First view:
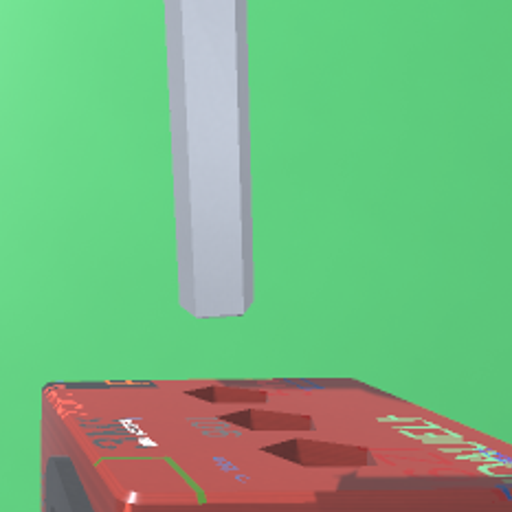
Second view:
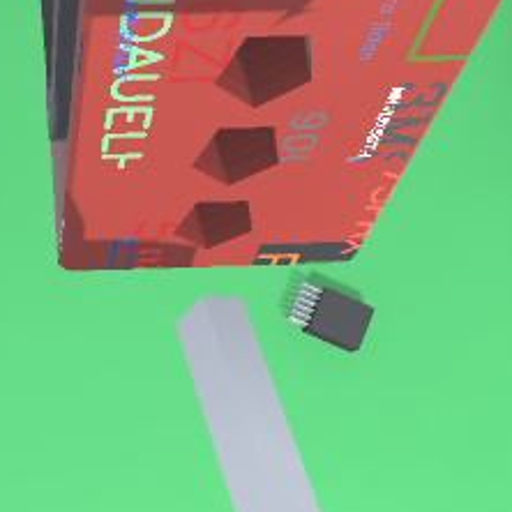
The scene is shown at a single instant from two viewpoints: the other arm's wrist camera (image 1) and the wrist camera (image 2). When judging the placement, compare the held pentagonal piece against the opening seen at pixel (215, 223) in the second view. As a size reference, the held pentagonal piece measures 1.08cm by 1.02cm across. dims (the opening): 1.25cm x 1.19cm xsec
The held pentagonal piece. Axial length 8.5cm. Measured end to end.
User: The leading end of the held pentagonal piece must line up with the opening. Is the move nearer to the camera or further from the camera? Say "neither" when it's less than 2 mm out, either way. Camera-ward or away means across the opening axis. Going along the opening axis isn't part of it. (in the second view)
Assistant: nearer
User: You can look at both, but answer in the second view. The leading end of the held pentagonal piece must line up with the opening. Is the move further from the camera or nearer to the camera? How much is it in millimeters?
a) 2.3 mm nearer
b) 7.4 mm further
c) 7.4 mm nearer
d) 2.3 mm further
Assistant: c
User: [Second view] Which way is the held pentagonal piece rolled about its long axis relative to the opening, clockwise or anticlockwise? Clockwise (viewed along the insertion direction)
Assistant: clockwise
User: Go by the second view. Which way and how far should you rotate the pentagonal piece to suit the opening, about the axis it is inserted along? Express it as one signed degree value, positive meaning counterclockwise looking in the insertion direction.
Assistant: +14°
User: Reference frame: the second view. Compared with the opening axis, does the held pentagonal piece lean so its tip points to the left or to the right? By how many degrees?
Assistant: 9 deg left
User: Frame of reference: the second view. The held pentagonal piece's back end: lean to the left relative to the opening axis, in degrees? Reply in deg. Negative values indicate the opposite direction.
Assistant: -9
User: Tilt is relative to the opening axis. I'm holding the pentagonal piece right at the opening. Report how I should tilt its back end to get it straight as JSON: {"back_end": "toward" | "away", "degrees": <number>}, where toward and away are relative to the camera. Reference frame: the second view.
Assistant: {"back_end": "away", "degrees": 7}
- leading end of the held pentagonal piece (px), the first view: (217, 308)
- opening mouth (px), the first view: (228, 394)
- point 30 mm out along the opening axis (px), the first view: (237, 184)
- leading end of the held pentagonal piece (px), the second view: (209, 315)
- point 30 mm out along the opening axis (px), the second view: (237, 396)
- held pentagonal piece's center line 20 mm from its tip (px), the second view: (244, 417)
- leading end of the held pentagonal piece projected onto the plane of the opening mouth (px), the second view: (202, 254)
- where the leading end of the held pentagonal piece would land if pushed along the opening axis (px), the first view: (214, 383)
